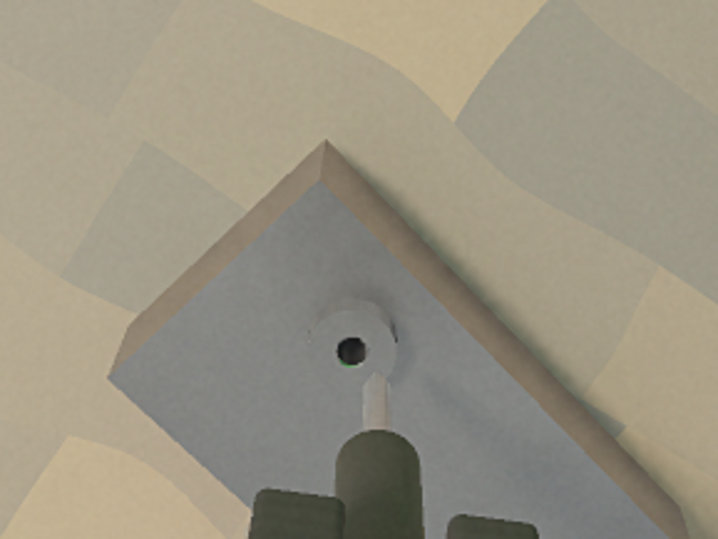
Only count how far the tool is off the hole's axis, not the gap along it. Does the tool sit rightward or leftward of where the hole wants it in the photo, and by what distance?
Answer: Rightward, 3.2 mm

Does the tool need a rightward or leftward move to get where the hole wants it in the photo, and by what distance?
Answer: Leftward, 3.2 mm
